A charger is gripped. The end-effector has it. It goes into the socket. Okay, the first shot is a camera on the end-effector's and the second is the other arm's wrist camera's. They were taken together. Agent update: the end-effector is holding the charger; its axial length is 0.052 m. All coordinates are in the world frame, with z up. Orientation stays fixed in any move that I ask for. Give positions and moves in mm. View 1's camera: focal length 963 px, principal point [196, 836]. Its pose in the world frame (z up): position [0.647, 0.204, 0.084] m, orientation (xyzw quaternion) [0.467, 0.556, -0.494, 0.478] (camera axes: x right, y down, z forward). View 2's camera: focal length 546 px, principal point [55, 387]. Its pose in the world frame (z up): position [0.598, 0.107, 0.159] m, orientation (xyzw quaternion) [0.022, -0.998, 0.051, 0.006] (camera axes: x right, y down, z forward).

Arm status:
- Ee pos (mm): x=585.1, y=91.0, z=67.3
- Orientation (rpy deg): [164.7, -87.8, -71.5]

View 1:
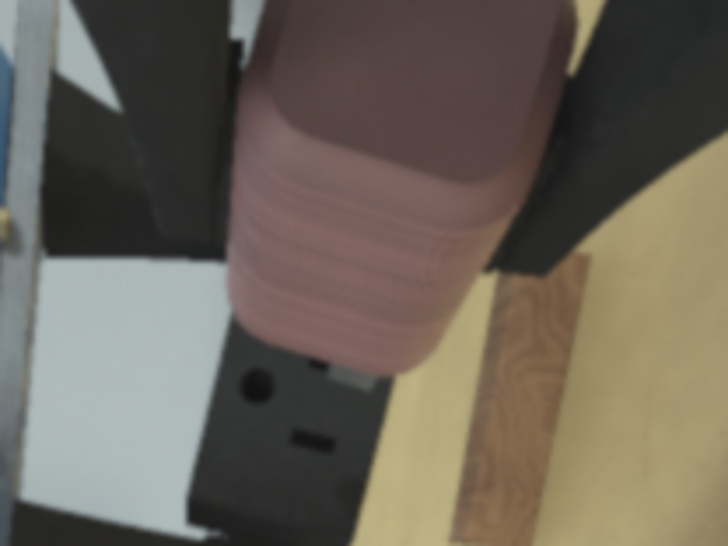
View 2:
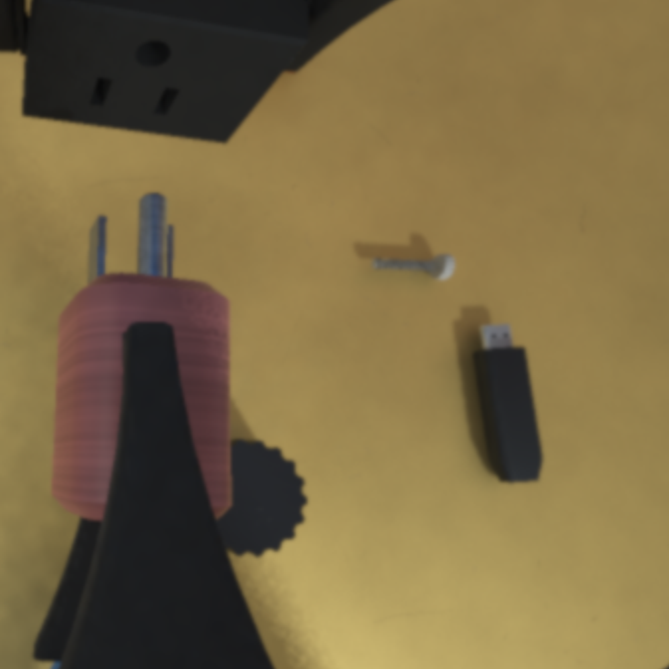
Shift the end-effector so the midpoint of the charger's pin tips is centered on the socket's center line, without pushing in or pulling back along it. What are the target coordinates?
x=585.7, y=90.9, z=69.8
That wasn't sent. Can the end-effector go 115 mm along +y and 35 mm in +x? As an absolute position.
x=620.1, y=206.0, z=67.3
